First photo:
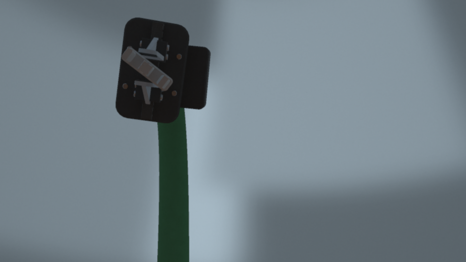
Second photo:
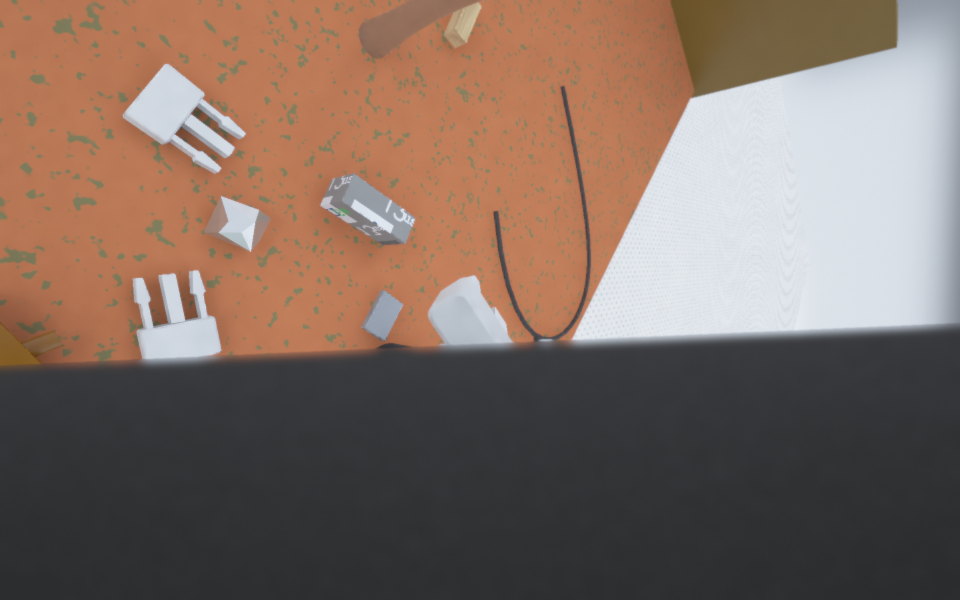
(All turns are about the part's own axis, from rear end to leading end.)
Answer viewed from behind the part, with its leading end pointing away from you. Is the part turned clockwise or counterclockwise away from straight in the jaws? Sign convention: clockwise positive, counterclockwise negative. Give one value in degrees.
-29.8

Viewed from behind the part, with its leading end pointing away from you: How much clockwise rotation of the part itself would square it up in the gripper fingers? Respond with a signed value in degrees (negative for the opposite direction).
29.8

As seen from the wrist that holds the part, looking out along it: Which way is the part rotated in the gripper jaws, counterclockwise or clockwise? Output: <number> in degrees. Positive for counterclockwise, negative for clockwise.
29.8

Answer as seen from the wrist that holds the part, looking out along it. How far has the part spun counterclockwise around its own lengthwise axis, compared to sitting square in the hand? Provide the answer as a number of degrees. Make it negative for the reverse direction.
29.8
